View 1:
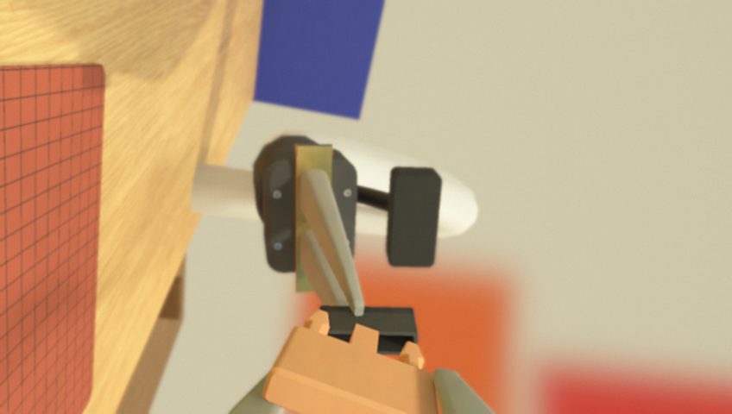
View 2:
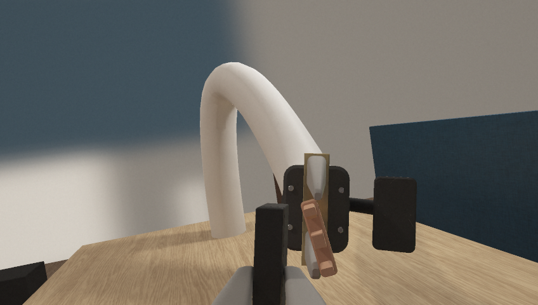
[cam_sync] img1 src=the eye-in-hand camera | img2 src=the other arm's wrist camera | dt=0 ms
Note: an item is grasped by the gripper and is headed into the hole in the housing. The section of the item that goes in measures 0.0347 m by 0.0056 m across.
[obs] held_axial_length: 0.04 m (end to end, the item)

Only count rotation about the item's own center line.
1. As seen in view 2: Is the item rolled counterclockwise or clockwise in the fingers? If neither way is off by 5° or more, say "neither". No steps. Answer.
counterclockwise

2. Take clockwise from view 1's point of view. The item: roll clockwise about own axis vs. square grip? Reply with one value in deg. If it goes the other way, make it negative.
18

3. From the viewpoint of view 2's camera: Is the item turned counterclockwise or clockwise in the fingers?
counterclockwise

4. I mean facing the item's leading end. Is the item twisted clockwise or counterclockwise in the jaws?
counterclockwise
